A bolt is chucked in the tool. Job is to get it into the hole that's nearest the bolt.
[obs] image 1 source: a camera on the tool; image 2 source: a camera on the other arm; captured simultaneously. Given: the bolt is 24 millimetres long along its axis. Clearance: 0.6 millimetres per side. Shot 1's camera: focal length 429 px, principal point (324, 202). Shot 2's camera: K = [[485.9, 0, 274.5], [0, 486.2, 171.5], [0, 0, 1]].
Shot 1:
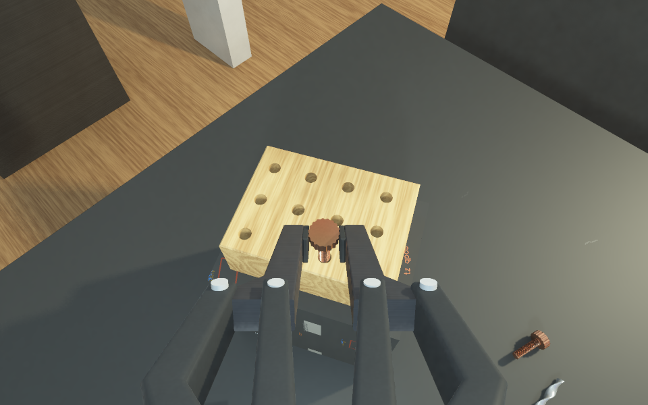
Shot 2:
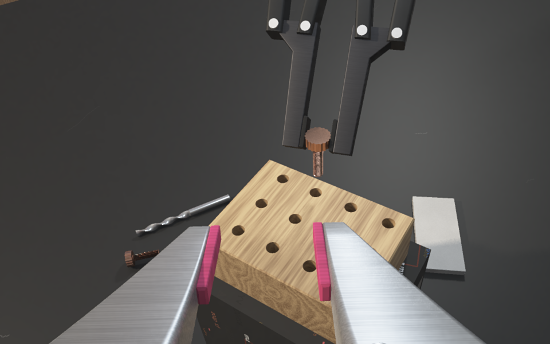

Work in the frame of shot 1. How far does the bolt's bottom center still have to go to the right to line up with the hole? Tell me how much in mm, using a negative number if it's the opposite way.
0.2

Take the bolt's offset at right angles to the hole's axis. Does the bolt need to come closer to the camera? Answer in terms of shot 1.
No.

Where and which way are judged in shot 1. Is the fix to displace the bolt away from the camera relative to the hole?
Yes
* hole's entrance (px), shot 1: (324, 256)
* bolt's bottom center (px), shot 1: (324, 257)
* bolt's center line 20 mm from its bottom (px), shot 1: (324, 237)
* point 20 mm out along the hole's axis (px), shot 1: (324, 237)
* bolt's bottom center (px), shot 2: (317, 173)
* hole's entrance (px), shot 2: (315, 192)
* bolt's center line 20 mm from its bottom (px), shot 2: (317, 142)
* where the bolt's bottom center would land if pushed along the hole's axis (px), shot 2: (318, 186)
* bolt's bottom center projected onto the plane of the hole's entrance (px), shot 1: (324, 265)
